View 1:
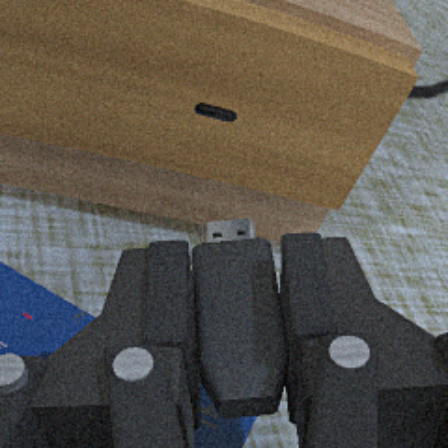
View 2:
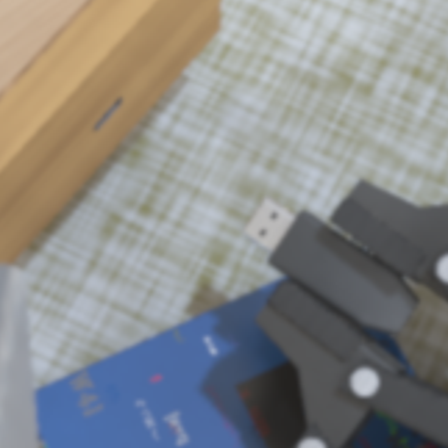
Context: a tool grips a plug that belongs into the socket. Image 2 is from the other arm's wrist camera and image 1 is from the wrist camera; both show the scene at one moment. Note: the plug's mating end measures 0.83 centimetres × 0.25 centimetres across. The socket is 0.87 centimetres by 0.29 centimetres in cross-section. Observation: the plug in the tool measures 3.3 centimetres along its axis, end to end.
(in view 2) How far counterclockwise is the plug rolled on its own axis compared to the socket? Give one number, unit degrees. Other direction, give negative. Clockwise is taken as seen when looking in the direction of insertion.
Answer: +22
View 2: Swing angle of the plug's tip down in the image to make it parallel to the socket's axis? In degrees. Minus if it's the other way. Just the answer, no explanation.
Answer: -1
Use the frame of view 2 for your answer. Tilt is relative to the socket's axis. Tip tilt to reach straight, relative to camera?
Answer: 2° away from the camera.
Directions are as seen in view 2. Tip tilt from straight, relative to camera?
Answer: 2° toward the camera.
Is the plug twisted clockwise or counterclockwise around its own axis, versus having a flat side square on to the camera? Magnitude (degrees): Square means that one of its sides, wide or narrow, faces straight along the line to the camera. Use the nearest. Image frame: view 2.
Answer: Hard to tell from this view: probably between 5° clockwise and 24° counterclockwise. A closer look or another angle would help.
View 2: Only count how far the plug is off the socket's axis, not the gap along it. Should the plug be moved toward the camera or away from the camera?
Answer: away from the camera
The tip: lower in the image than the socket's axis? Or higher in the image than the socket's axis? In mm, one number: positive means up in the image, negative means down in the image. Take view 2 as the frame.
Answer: +0.4
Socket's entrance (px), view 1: (215, 112)
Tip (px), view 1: (227, 224)
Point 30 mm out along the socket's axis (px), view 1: (224, 211)
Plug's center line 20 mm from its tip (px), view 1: (239, 324)
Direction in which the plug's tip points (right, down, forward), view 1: [-0.08, -0.78, 0.62]
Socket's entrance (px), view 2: (108, 114)
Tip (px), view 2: (254, 214)
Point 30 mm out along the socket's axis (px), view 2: (236, 204)
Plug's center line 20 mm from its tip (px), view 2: (345, 276)
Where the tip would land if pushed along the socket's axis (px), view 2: (108, 111)
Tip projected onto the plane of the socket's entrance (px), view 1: (217, 109)
